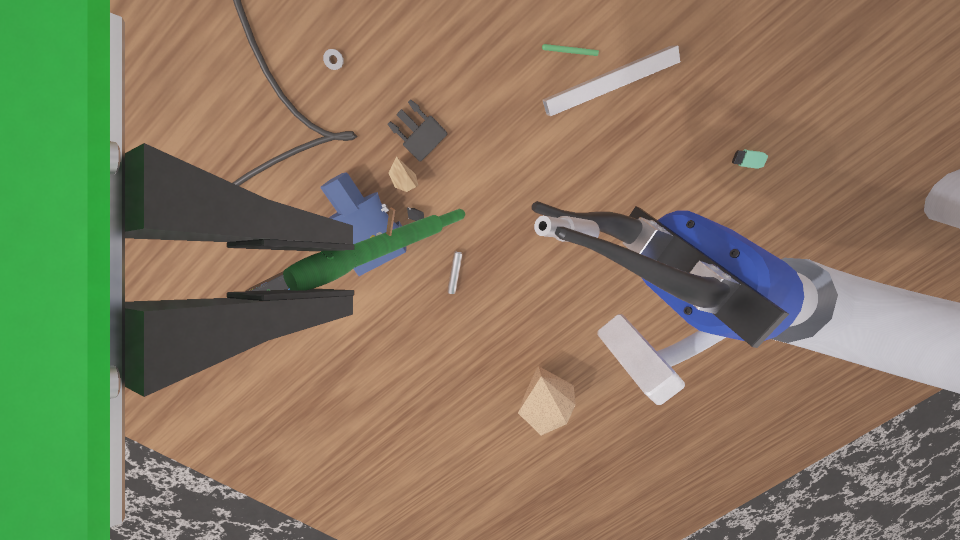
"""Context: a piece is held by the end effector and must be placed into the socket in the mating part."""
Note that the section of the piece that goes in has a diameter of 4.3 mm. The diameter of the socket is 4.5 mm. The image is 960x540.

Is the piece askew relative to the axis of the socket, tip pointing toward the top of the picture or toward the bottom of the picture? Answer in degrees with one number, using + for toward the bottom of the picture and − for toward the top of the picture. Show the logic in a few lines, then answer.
Tip at (462, 213)
50 mm back along its center line: (352, 256)
If it were straight, that would be at (339, 196)
The difference has a component of 57.3 px toward the bottom of the picture
At about 3.4 px/mm, that's 57.3 / 3.4 = 16.9 mm
Its back end leans asin(16.9 / 50) = 20° that way, so its tip points toward the top of the picture
Final answer: -20
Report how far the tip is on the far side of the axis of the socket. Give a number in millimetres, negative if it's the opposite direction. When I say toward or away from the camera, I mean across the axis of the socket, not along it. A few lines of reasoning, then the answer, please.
Tip at (462, 213), socket at (542, 225)
Gap along the axis ≈ 42.9 mm
Pushed straight in, it lands at (530, 222)
Its miss has a component of 12.8 px further from the camera
Scale that way ≈ 1.81 px/mm
Offset = 12.8 / 1.81 = 7.1 mm
Final answer: 7.1
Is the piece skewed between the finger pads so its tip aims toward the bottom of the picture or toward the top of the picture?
up
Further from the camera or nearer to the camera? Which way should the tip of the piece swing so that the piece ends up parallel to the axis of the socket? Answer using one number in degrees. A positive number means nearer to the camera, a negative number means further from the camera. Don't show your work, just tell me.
6
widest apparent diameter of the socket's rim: 10 px
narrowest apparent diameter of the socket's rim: 8 px
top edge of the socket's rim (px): (543, 220)
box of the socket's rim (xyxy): [538, 220, 546, 230]
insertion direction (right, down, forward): [0.69, 0.00, 0.72]
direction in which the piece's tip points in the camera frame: [0.62, -0.35, 0.71]
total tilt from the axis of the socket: 21°
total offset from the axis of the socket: 7.1 mm
